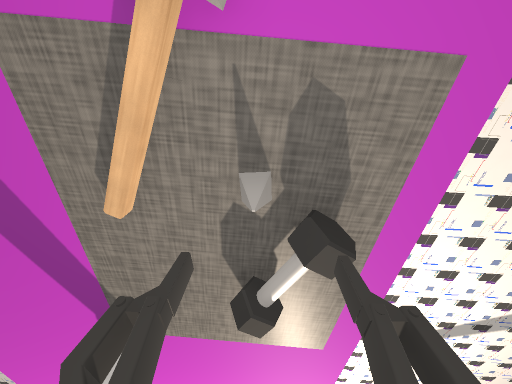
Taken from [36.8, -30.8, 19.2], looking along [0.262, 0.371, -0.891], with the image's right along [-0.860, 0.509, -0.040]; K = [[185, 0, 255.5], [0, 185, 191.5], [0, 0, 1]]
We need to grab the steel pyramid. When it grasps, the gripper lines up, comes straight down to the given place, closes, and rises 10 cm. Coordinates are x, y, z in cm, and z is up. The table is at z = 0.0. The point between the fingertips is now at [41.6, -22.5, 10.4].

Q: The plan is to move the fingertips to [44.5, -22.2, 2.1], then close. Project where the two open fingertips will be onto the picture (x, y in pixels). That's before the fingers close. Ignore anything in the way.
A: [199, 212] and [284, 213]

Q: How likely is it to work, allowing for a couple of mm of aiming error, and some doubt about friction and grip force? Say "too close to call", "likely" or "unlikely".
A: unlikely

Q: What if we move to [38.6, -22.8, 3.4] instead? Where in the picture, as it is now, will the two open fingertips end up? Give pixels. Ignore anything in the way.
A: [239, 190] and [339, 191]

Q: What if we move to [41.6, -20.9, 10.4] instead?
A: [206, 274] and [343, 278]
